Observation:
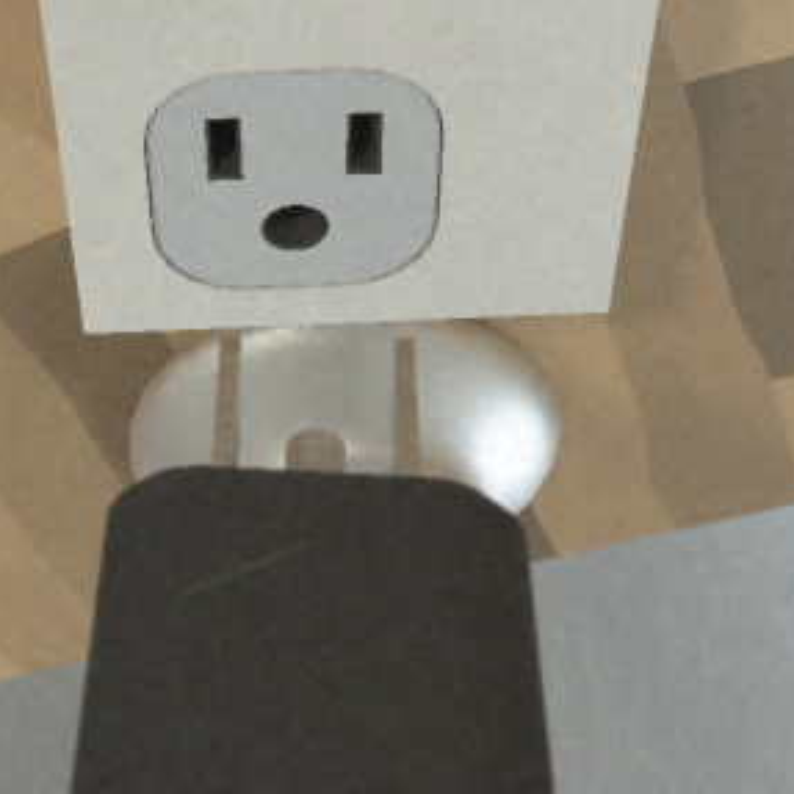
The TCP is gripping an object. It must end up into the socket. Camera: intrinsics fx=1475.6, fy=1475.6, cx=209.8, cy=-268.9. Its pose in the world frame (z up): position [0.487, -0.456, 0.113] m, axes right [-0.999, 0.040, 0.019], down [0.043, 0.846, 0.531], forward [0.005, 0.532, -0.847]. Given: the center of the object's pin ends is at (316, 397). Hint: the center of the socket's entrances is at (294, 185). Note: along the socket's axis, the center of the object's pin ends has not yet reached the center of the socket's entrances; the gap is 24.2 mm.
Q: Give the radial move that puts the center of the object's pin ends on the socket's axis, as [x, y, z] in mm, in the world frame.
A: [0.1, 4.2, 0.0]

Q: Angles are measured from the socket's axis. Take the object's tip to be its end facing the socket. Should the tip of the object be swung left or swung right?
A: It should be swung left.

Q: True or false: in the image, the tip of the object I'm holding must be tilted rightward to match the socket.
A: False

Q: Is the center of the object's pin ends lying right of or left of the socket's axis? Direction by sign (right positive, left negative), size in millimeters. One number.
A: 0.3

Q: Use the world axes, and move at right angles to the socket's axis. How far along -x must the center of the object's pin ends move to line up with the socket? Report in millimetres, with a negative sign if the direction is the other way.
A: -0.1

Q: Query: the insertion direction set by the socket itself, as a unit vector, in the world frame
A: [0.00, 0.00, -1.00]

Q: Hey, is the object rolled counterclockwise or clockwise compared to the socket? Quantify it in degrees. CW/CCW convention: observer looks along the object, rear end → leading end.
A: 0.5° clockwise

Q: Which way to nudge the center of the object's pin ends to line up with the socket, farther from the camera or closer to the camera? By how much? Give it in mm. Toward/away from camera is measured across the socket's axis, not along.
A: 4.2 mm farther

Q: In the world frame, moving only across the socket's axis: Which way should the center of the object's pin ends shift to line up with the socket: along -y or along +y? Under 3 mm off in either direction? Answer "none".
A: +y
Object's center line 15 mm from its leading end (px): (313, 598)
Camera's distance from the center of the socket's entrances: 14.3 cm
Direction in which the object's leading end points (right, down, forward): [0.07, -0.54, 0.84]
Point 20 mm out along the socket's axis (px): (311, 381)
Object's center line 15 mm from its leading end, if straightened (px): (333, 597)
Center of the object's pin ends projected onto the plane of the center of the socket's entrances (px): (295, 153)
